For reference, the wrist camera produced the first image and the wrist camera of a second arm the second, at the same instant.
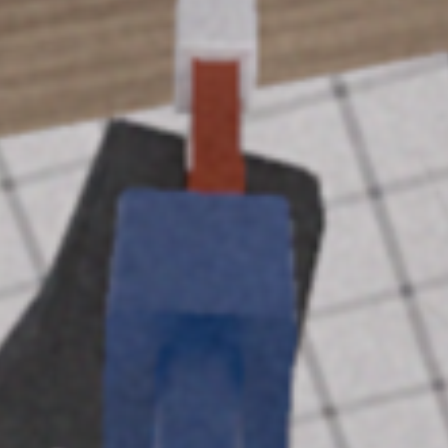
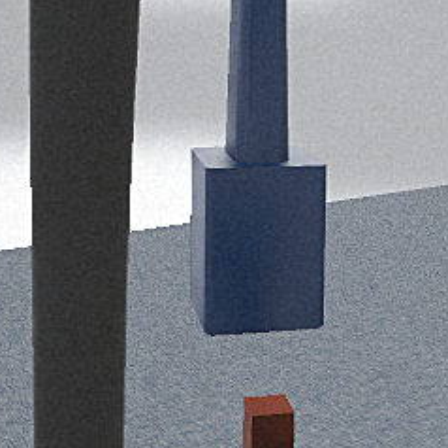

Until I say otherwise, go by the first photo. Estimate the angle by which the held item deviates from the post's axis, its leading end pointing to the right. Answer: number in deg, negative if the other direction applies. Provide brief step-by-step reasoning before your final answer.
Leading end at x=201, y=265
20 mm back along its center line: x=198, y=390
If it were straight, that would be at x=199, y=388
The difference has a component of 1.1 px to the left
At about 12.39 px/mm, that's 1.1 / 12.39 = 0.1 mm
Its tail end leans asin(0.1 / 20) = 0° that way
=> 0
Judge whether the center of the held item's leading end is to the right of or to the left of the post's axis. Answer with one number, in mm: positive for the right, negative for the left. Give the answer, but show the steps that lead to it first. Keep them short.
Leading end at x=201, y=265, post at x=215, y=241
Gap along the axis ≈ 11.0 mm
Pushed straight on, it lands at x=202, y=208
Its miss has a component of 13.3 px to the left
Scale that way ≈ 10.39 px/mm
Offset = 13.3 / 10.39 = 1.3 mm
=> -1.3
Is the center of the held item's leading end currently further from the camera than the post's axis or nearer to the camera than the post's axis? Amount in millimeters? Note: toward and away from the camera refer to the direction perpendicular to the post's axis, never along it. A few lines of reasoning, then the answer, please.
The first photo: leading end at x=201, y=265, post at x=215, y=241
The second photo: leading end at x=254, y=312, post at x=268, y=404
Let g be the gap along the axis, d the offset away from the first photo's camera, and s the offset to the right in the first photo
s ≈ -1.3 mm
In the first photo it looks 2.2 mm out along the axis: 0.48 g + 0.88 d + 0.01 s = 2.2
In the second photo it looks 11.3 mm out along the axis: 0.91 g - 0.4 d + 0.1 s = 11.3
Solving: g = 11.0 mm, d = -3.5 mm
=> Nearer, 3.5 mm
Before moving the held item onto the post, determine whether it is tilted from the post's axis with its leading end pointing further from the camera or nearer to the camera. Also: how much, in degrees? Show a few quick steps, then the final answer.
Leading end at x=201, y=265
20 mm back along its center line: x=198, y=390
If it were straight, that would be at x=199, y=388
The difference has a component of 1.2 px further from the camera
At about 10.62 px/mm, that's 1.2 / 10.62 = 0.1 mm
Its tail end leans asin(0.1 / 20) = 0° that way
=> 0 degrees
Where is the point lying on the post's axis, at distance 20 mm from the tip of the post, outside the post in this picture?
x=215, y=353
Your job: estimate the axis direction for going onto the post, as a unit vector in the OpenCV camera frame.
[0.07, -0.35, 0.94]
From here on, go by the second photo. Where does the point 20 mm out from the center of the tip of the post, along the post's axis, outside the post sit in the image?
x=271, y=251
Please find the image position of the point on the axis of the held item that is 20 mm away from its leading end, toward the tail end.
x=256, y=160
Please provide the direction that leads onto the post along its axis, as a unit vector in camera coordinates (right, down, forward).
[-0.02, 1.00, 0.08]
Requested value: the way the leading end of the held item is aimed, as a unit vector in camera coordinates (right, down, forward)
[-0.02, 1.00, 0.09]
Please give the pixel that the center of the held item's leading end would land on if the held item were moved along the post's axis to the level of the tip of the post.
x=252, y=394
